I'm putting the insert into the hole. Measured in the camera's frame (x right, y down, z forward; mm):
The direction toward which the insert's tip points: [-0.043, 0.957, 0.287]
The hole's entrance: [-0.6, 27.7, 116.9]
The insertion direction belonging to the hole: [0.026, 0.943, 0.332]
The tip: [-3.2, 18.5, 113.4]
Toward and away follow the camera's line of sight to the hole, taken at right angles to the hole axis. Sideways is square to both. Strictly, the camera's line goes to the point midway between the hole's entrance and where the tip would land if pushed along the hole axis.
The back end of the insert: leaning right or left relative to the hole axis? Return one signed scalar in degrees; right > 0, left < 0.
4

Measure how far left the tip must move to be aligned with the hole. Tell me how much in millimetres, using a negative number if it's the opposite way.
-2.4

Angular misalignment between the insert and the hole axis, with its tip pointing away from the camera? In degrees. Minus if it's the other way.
-3
